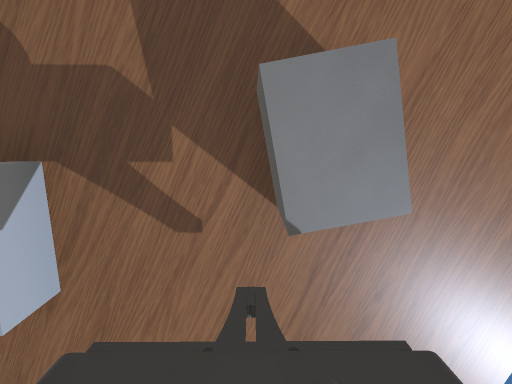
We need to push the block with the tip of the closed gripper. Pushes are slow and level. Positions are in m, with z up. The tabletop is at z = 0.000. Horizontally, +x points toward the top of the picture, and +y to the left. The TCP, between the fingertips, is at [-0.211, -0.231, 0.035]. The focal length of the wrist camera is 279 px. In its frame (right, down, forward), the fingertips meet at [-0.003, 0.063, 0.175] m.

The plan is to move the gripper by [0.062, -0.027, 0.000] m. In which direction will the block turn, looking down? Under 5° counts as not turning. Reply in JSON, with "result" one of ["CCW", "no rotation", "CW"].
{"result": "no rotation"}

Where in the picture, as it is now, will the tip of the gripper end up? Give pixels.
[297, 195]

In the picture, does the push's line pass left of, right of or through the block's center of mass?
Through it
